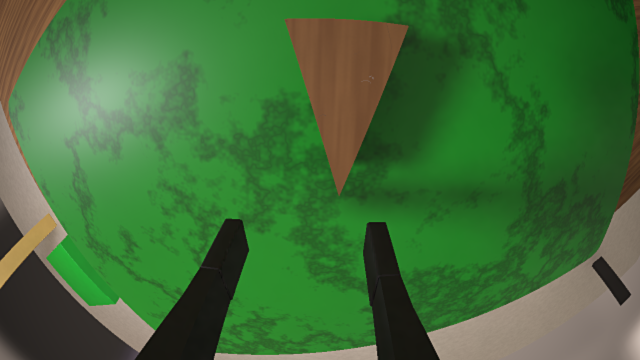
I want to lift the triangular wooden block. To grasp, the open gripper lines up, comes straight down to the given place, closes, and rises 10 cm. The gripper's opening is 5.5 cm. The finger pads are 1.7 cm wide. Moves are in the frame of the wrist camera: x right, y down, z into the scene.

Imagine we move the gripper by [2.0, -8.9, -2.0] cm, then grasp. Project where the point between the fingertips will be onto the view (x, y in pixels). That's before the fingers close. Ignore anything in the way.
[350, 29]

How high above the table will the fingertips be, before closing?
1.5 cm

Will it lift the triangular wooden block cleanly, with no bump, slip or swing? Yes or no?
Yes

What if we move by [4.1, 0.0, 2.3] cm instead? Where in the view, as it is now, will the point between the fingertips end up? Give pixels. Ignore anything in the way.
[380, 227]

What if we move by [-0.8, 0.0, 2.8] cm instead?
[292, 226]

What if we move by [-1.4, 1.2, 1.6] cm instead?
[280, 251]

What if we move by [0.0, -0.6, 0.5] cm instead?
[304, 224]
